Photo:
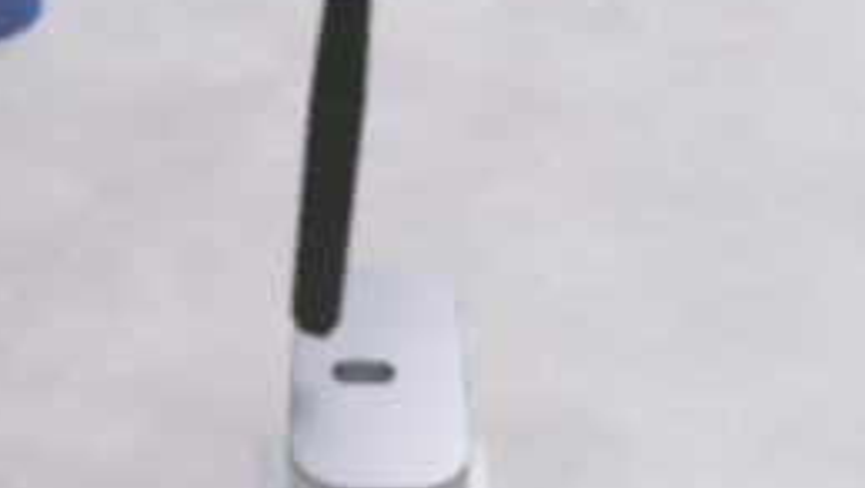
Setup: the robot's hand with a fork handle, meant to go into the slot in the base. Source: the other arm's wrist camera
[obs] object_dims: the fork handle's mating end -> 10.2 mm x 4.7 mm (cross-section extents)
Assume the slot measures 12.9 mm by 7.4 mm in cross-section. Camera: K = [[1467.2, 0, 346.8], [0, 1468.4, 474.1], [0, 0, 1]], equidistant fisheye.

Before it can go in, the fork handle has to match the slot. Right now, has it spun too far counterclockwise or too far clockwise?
clockwise
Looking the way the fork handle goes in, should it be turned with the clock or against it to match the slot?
Against it
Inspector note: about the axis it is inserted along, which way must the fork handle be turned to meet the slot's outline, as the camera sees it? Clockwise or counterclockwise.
counterclockwise
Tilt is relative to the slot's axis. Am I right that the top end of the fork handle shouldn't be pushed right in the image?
Yes
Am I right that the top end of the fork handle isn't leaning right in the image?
No
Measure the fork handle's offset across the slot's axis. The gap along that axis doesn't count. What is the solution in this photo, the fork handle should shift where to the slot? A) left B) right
B
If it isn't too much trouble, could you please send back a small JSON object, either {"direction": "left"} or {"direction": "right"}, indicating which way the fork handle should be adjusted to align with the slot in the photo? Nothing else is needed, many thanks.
{"direction": "right"}
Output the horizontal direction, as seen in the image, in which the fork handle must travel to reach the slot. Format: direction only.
right
